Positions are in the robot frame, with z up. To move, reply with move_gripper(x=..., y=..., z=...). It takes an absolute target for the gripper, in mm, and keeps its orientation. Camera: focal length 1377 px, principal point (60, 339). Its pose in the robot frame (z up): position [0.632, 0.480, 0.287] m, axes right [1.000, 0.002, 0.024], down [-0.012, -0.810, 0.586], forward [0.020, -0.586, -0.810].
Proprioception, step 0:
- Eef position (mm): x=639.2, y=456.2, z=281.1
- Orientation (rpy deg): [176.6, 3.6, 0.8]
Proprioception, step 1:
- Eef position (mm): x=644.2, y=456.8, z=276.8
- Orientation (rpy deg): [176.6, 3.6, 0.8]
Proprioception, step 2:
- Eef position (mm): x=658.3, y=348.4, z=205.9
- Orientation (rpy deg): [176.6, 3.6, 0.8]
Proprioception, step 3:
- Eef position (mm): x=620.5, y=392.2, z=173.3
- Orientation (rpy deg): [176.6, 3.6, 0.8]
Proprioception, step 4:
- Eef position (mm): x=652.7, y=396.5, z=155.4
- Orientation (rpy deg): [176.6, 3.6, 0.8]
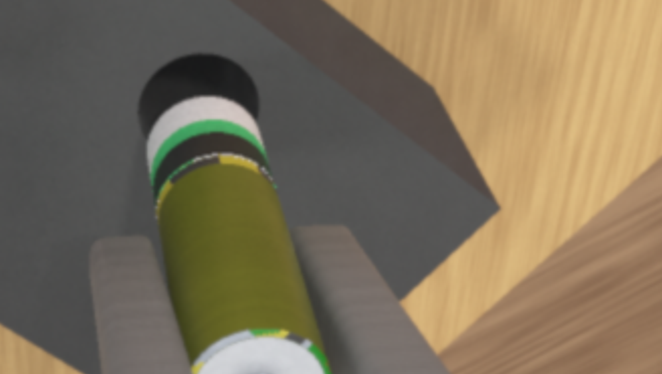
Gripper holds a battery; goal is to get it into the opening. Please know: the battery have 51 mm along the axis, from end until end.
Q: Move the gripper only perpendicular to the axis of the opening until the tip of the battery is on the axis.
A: move_gripper(x=653.0, y=397.3, z=155.4)
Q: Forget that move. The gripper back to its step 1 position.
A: move_gripper(x=644.2, y=456.8, z=276.8)
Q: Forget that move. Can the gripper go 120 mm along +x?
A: move_gripper(x=772.7, y=396.5, z=155.4)
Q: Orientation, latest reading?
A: [176.6, 3.6, 0.8]
